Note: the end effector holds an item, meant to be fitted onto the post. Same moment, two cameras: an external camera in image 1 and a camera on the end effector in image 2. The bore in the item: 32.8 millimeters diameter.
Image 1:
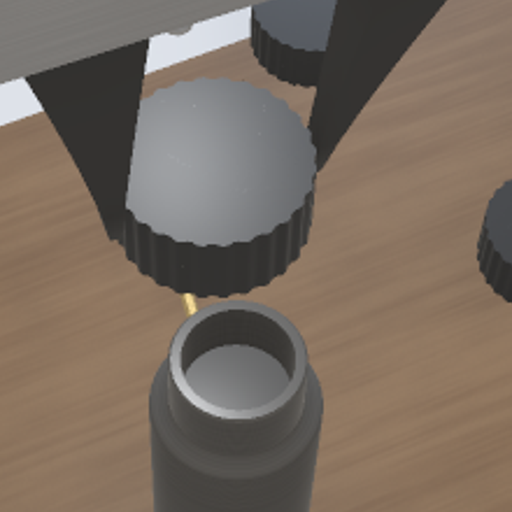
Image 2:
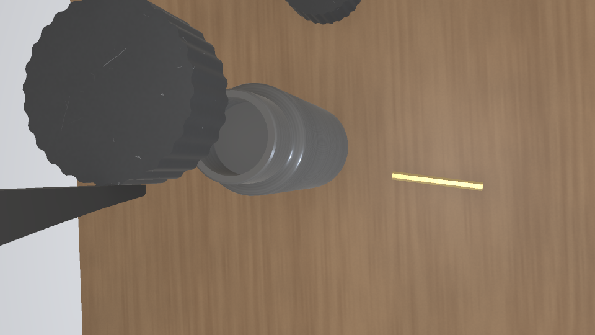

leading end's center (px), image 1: [212, 214]
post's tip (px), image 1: [238, 359]
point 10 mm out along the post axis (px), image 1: [239, 336]
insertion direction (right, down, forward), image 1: [-0.02, 0.46, 0.89]
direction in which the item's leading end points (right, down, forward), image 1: [-0.01, 0.47, 0.88]
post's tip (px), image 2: [230, 136]
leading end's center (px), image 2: [149, 99]
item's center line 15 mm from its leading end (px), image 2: [111, 90]
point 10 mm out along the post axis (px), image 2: [217, 134]
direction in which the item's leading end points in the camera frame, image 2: [0.26, 0.00, 0.97]
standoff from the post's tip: 55 mm
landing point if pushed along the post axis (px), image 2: [239, 119]
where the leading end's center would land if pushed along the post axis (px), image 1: [210, 356]

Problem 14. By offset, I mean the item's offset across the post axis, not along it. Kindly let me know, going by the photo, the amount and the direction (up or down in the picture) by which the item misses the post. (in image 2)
Up, 6 mm

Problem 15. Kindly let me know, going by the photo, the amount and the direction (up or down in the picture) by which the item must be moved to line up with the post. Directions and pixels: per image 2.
Down, 6 mm

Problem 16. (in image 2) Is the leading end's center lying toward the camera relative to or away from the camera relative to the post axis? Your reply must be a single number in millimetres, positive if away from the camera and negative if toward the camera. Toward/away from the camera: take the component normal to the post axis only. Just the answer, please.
-2

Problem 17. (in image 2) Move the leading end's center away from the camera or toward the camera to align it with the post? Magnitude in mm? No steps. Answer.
away, 2 mm

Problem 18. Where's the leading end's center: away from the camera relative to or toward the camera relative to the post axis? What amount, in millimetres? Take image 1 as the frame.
0 mm
